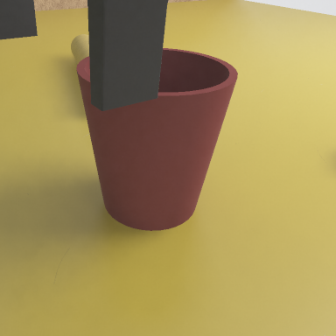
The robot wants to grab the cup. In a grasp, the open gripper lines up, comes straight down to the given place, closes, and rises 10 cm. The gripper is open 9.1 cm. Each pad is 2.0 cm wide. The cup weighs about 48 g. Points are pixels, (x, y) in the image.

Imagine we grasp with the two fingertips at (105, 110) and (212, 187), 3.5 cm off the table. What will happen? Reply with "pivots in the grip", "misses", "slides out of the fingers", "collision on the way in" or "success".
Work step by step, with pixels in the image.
Way in: clear.
The fingers overlap it by 3.8 cm from their tips.
Width at the pads: 6.7 cm
Once gripped, the pads press on it about 5° from head-on.
Weight: about 48 g
Center of mass: (152, 143), 0.2 cm horizontally from the middle of where it's gripped
The pads can hold that.
Answer: success
